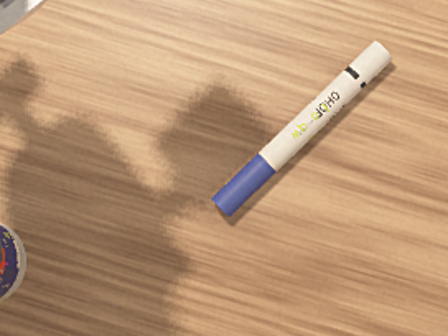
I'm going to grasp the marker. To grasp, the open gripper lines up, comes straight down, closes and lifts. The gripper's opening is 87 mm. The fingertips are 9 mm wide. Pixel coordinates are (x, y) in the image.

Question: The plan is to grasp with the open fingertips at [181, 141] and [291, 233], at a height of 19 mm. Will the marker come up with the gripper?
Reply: No
